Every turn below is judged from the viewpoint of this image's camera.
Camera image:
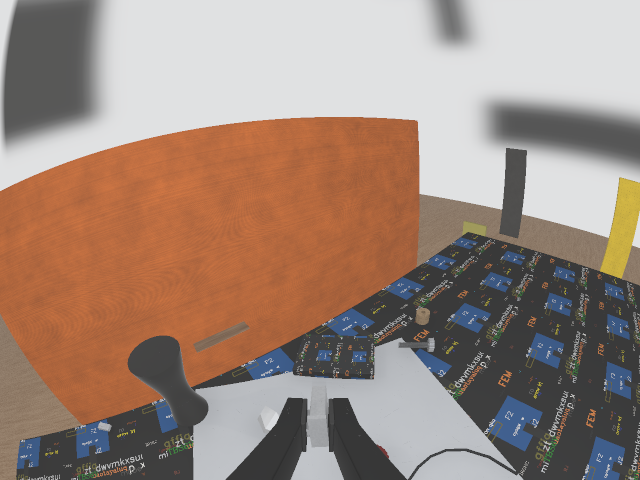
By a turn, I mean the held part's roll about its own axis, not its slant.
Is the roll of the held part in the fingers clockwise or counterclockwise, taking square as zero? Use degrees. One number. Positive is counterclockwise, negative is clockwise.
5
